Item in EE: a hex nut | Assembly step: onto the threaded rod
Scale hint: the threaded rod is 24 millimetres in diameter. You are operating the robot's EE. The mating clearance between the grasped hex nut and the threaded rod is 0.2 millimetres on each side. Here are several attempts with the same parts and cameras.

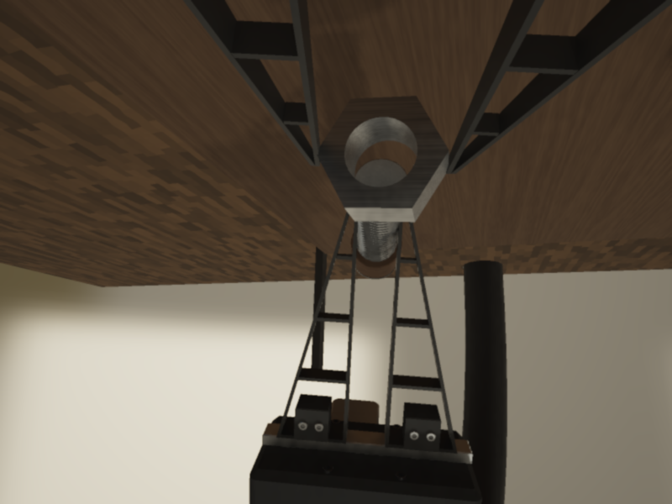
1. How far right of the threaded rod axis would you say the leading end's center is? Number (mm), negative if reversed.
1.8

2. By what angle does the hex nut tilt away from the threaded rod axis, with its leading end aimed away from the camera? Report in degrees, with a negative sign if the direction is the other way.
5.9

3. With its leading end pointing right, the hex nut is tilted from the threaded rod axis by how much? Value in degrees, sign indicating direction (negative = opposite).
8.1
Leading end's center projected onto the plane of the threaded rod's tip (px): (385, 185)

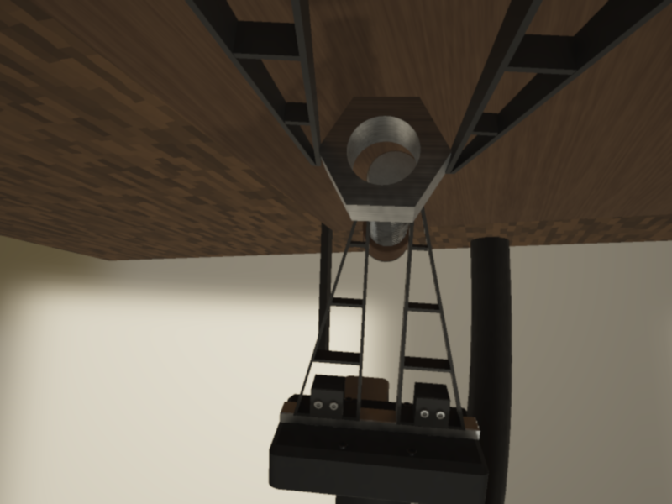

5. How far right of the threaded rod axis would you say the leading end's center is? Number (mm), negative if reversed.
-4.1

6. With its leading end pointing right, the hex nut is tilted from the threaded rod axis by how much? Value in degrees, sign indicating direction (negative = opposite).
3.0
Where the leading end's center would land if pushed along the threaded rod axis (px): (383, 187)

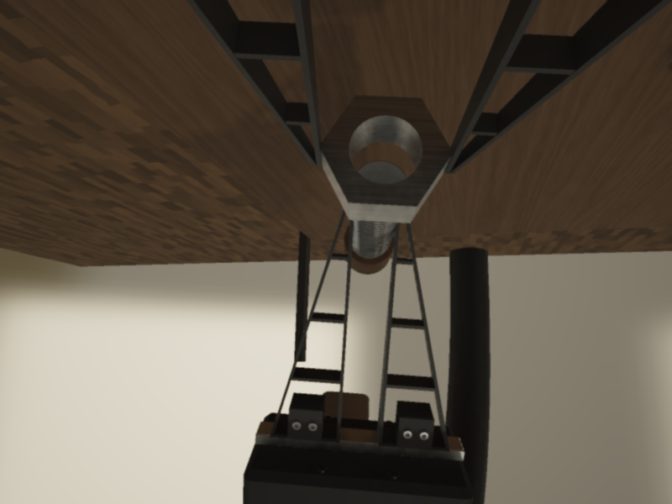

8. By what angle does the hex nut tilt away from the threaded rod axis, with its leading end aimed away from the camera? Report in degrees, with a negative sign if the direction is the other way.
0.0

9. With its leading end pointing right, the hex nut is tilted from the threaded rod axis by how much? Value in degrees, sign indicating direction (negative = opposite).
1.1
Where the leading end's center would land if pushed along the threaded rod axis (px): (380, 181)

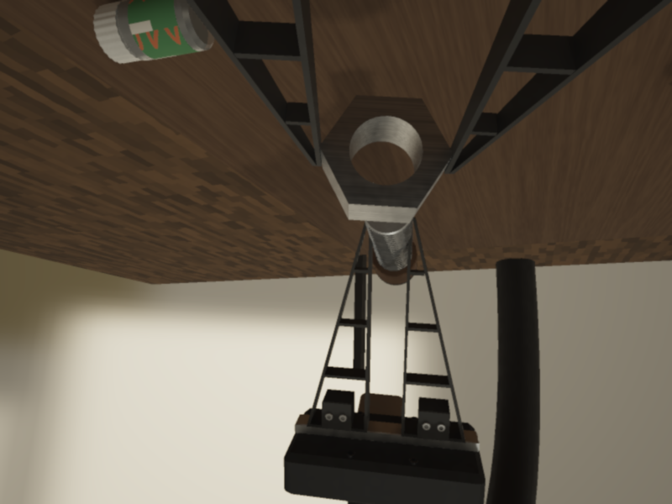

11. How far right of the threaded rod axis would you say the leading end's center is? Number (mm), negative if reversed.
-0.1

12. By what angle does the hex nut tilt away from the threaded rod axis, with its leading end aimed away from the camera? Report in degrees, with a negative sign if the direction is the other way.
3.7

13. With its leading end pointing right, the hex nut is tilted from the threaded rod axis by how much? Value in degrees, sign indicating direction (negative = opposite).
-6.9
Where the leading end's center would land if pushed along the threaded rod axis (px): (387, 210)

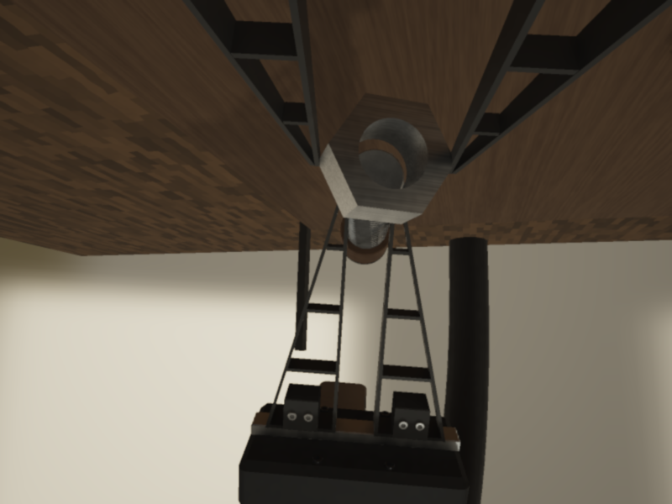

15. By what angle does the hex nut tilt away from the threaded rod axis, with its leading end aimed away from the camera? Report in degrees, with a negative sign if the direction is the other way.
1.4

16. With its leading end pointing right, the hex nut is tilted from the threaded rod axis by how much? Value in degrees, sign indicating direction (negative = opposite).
-14.2
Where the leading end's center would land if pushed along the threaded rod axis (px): (374, 176)

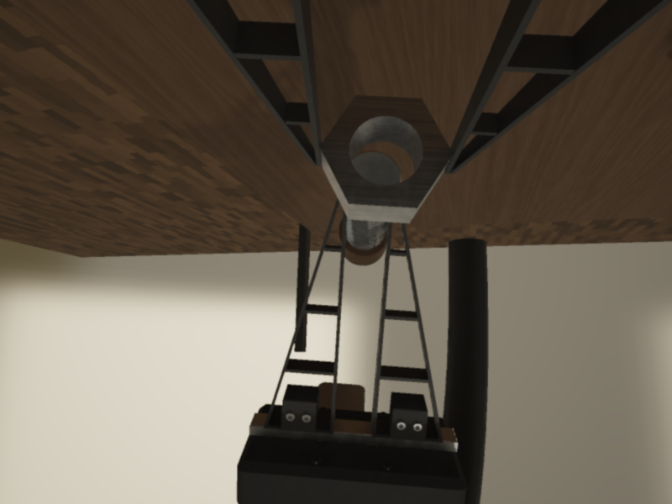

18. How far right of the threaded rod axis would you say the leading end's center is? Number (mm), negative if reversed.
3.2

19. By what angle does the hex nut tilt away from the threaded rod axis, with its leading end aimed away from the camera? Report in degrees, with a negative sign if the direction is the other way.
0.0

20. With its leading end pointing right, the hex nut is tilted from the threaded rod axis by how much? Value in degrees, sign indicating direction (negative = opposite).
0.0
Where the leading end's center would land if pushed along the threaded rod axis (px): (380, 178)

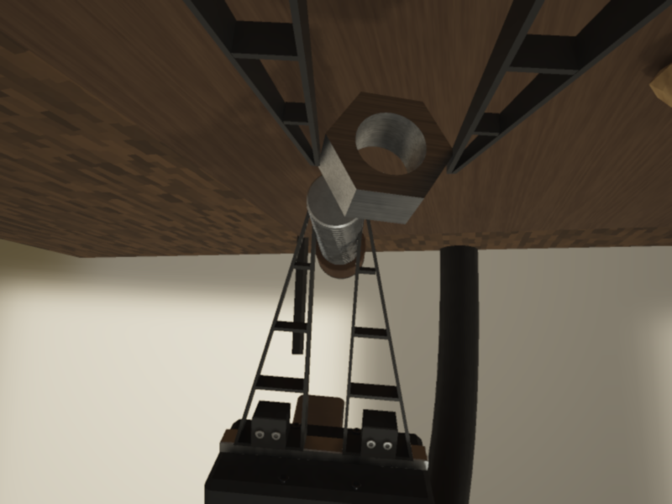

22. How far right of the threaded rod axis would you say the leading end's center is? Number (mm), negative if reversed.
15.0

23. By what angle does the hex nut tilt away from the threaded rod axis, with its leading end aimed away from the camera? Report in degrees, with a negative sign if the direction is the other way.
-11.0

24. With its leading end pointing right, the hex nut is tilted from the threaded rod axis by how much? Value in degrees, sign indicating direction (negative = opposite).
-10.2
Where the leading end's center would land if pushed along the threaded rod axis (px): (375, 181)

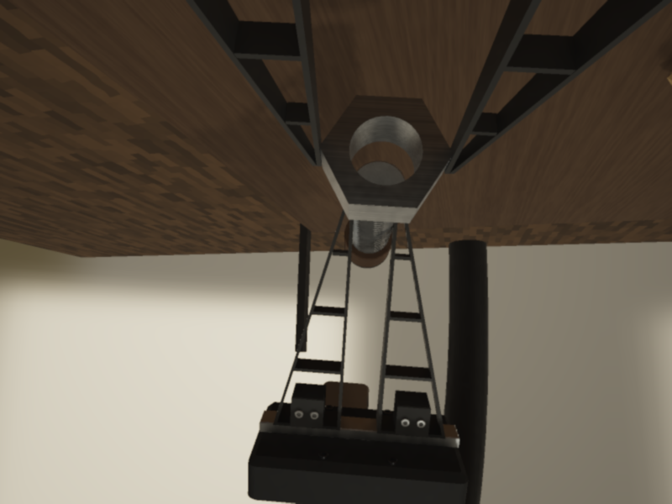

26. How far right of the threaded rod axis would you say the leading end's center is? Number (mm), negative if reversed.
0.0

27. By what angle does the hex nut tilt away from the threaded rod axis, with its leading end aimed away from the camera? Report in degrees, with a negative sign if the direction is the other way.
0.0

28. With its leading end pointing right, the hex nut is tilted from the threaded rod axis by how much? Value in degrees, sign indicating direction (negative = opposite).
0.0
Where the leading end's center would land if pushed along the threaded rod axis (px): (378, 186)
